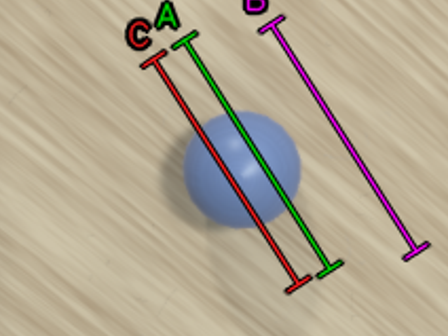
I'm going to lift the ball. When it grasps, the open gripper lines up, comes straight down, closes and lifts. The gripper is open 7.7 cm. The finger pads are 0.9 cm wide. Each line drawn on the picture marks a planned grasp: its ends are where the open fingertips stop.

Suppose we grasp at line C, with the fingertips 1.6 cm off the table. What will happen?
It's held firmly, and lifts cleanly.
